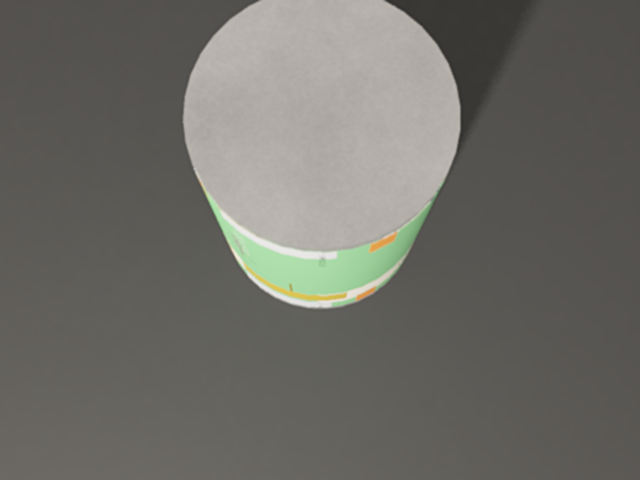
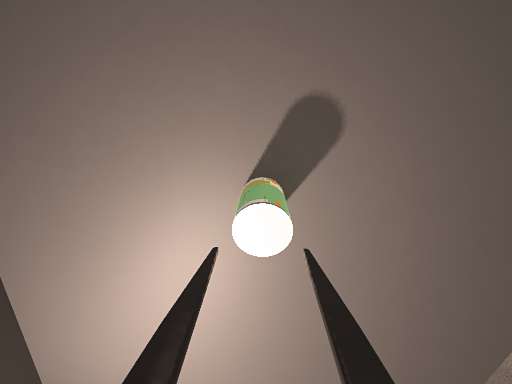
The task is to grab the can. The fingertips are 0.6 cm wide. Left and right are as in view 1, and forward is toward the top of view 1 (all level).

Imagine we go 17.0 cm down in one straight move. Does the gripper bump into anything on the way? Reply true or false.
false
